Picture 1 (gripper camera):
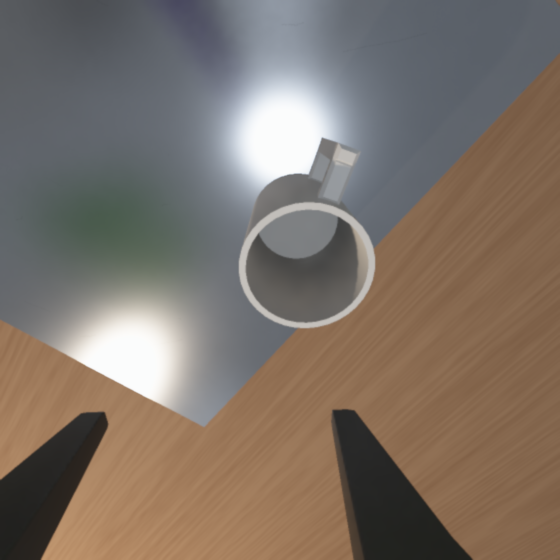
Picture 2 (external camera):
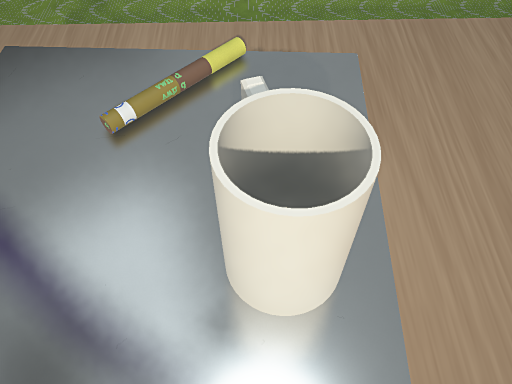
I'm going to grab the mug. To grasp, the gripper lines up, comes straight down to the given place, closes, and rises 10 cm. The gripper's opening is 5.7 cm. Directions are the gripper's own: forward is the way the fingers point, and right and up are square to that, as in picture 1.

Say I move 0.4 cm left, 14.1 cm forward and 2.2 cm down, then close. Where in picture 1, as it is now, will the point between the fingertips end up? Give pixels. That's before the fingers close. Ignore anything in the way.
(249, 273)

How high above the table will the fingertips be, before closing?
6.6 cm

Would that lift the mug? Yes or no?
Yes
